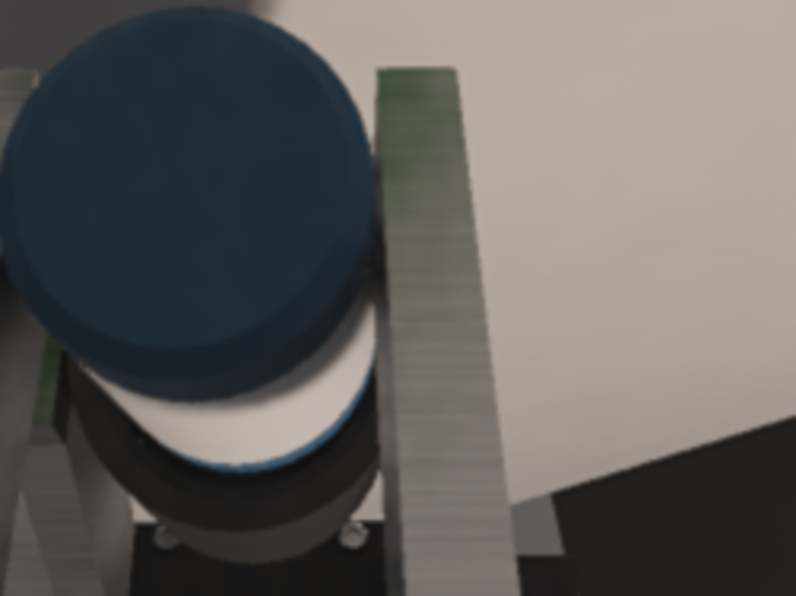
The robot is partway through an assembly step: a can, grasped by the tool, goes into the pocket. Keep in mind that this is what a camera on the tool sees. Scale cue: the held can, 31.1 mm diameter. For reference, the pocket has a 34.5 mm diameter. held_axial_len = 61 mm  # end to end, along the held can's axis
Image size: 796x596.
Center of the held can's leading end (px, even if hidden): (246, 331)
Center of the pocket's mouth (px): (240, 342)
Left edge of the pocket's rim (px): (108, 342)

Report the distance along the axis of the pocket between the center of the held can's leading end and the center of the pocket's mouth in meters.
Can't tell exactly from nearly end-on: probably 0.0140 to 0.0340 m. A look from the side would help.
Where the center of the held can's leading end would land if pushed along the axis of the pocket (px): (251, 360)

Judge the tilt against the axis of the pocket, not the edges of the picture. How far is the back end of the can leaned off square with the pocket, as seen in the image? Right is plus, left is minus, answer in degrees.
-3°

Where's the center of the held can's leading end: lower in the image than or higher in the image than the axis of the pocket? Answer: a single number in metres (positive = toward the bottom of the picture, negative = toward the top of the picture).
0.0022

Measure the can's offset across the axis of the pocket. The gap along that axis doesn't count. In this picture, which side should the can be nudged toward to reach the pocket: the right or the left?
It should be nudged toward the left.

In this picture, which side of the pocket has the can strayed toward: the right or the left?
It has strayed toward the right.
